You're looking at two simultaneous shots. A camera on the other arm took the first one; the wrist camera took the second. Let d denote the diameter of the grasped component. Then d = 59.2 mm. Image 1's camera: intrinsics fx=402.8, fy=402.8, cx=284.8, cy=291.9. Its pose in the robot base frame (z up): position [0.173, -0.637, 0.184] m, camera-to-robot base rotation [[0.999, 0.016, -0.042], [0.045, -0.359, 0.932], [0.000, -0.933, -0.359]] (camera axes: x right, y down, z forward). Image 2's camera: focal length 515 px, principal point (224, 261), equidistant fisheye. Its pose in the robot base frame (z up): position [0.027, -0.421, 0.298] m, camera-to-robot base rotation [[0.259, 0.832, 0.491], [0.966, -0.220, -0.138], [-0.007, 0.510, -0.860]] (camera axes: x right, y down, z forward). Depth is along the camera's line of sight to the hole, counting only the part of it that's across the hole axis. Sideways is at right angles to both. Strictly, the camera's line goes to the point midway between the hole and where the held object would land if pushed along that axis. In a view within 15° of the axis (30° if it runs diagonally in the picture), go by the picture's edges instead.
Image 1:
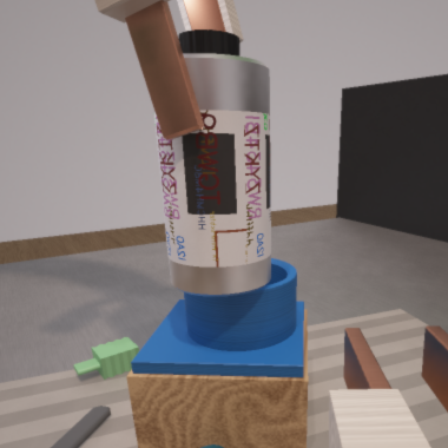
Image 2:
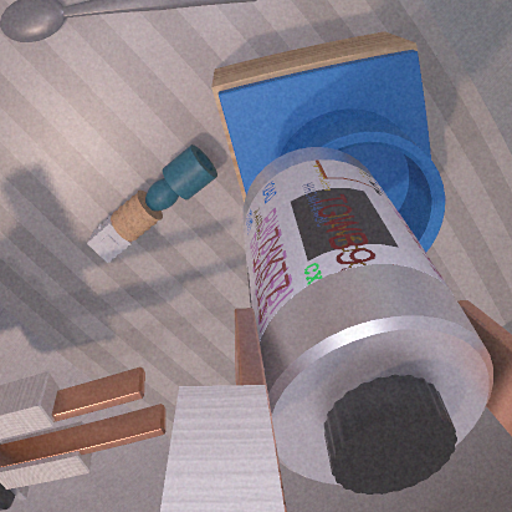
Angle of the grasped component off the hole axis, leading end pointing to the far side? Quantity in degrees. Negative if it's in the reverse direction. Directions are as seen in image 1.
-1

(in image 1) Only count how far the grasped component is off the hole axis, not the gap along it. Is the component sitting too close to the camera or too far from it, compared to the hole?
Too close

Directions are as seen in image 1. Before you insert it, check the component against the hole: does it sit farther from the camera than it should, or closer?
Closer

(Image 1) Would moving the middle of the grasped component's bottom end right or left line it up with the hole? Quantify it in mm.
right, 12 mm

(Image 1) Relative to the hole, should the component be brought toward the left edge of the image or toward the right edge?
It should be brought toward the right edge.

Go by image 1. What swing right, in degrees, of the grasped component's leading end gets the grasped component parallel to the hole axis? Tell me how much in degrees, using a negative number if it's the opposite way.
0

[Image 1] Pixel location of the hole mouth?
(240, 271)

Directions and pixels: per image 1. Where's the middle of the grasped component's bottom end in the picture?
(222, 280)

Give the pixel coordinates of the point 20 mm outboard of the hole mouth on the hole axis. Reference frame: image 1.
(238, 241)

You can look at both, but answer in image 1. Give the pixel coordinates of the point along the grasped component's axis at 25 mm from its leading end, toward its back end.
(219, 239)

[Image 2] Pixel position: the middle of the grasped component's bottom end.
(312, 212)

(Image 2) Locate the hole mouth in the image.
(366, 214)

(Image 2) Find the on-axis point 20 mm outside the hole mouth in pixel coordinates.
(377, 236)

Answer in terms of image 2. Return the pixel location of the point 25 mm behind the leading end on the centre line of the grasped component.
(323, 241)

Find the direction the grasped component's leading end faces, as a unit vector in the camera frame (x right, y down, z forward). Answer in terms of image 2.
[-0.01, -0.51, 0.86]

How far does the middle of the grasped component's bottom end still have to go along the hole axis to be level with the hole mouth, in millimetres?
2 mm

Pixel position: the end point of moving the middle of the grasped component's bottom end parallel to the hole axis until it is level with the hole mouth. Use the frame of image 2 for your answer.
(312, 211)

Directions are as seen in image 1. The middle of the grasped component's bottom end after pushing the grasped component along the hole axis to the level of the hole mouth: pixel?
(222, 282)
